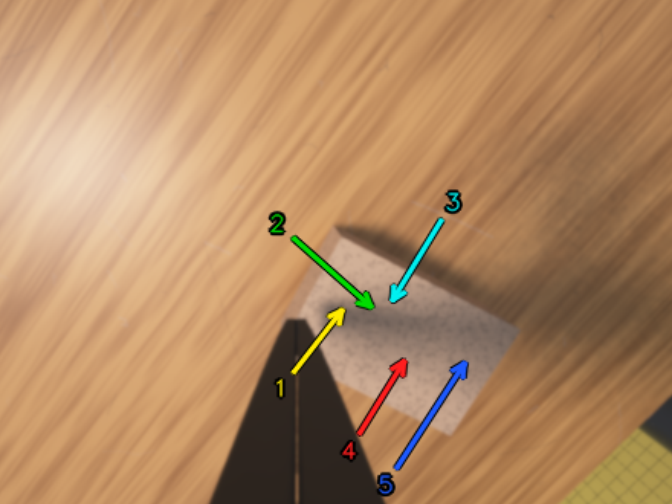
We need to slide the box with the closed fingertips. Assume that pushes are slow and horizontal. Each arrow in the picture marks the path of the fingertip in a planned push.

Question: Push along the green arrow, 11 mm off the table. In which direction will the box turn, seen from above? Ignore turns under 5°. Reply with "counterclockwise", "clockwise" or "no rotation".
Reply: no rotation
